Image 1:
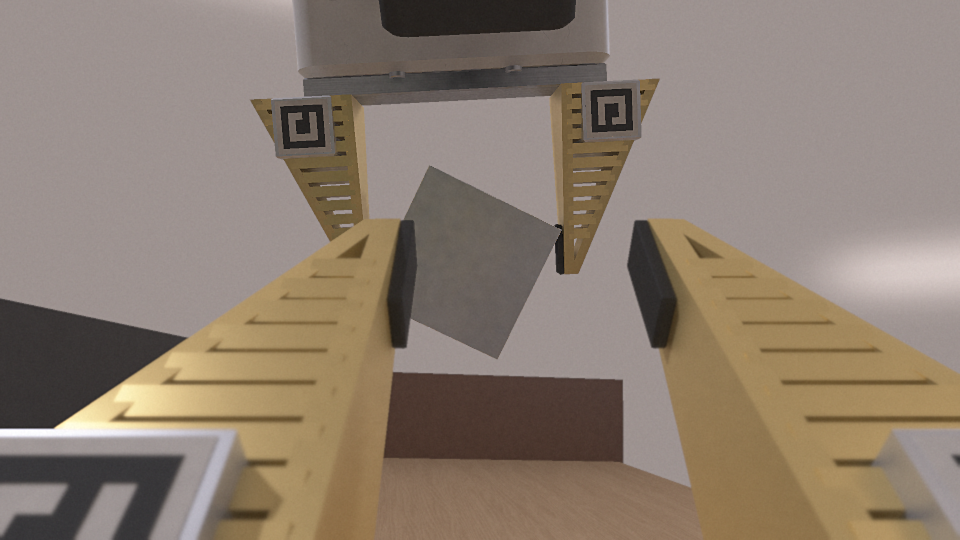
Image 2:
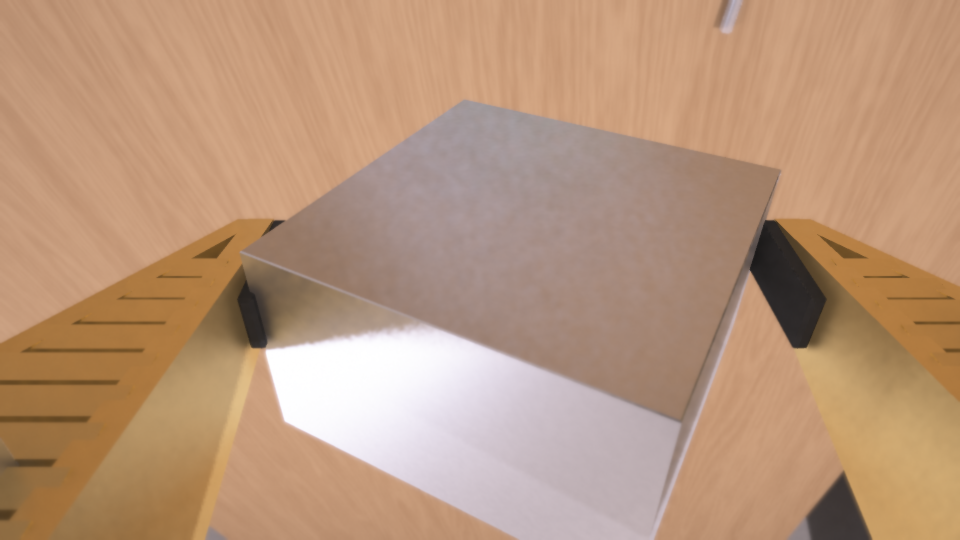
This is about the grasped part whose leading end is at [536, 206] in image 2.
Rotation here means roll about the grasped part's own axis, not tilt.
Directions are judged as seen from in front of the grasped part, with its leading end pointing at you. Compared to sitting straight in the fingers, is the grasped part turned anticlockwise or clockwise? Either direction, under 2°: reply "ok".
clockwise
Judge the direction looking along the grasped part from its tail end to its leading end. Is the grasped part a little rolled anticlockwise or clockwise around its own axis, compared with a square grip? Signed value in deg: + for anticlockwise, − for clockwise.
29.2
